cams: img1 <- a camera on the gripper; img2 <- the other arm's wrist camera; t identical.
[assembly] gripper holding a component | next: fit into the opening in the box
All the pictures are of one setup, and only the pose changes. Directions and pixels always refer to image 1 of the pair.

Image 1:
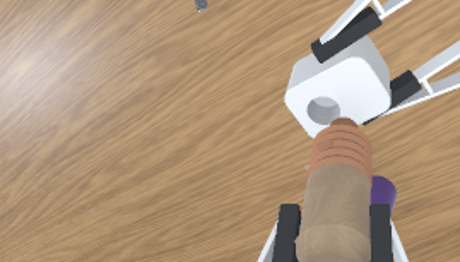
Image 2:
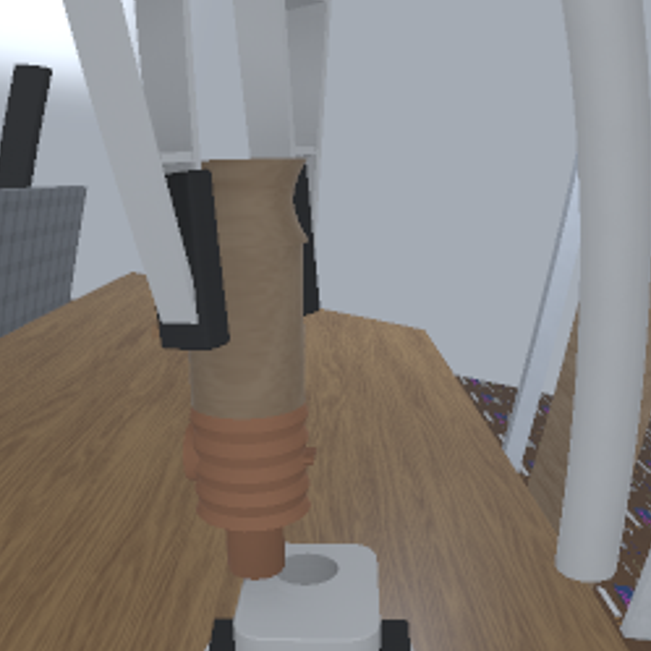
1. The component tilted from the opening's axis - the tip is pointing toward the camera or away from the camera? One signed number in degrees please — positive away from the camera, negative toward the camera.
0
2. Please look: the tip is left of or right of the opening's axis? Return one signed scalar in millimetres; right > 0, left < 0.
8
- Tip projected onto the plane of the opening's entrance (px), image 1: [344, 125]

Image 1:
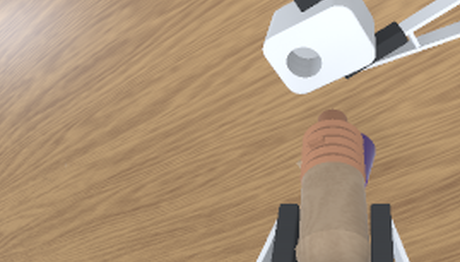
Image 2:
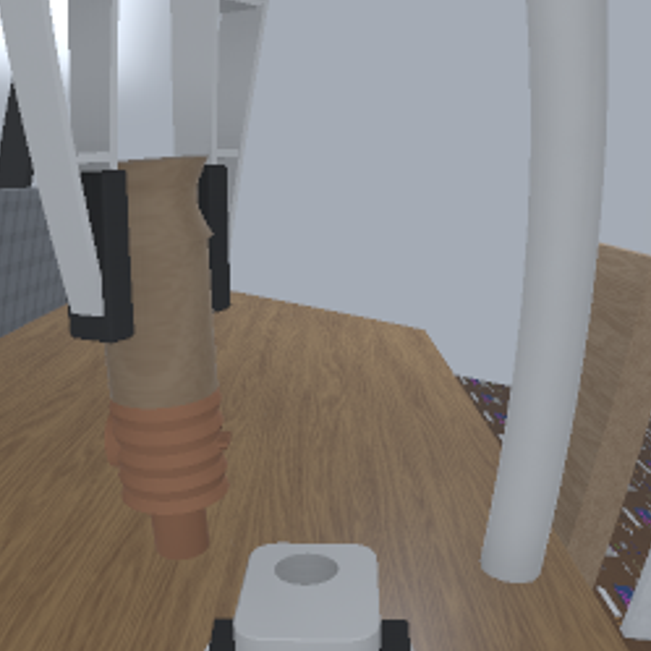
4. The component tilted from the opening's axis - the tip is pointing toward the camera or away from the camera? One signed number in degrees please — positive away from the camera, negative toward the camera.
0
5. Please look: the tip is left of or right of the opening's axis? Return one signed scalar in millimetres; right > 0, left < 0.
12
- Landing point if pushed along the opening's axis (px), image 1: [332, 115]

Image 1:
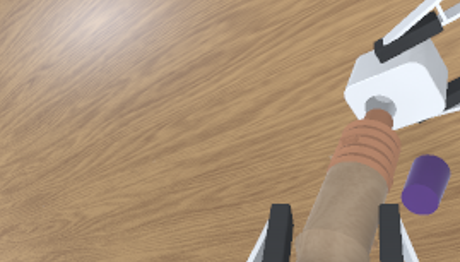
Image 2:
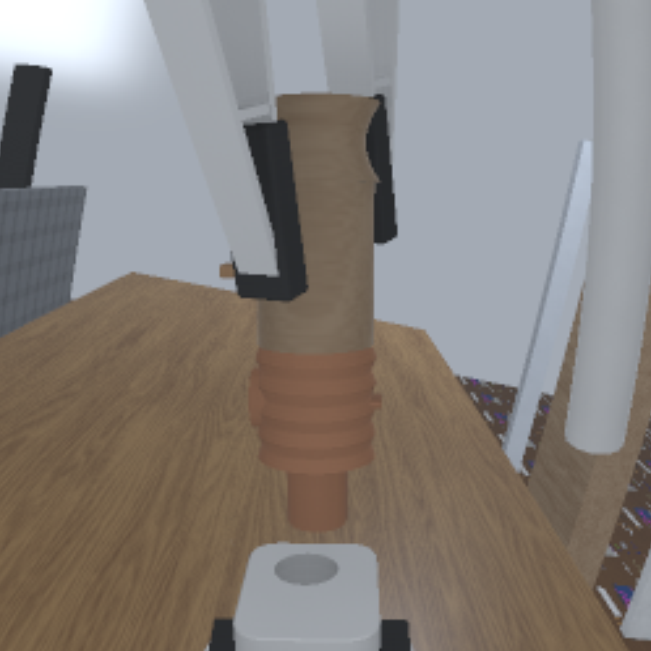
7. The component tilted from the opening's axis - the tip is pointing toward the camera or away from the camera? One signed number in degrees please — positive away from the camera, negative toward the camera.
-2
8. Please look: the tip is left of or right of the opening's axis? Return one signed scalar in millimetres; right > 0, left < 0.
1
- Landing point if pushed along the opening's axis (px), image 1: [384, 101]

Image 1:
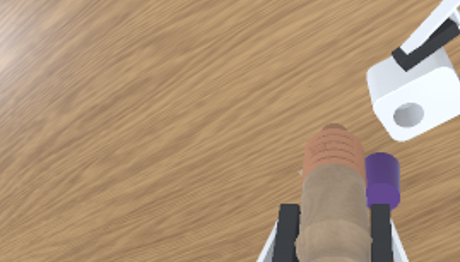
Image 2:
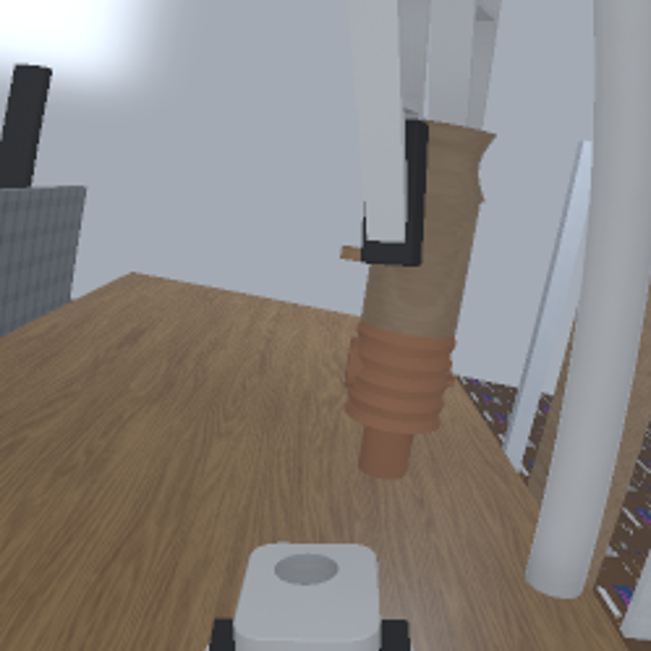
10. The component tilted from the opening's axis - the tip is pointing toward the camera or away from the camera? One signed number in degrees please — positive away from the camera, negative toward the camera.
9
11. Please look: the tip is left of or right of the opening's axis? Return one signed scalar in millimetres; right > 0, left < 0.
-29
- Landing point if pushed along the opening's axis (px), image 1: [332, 118]
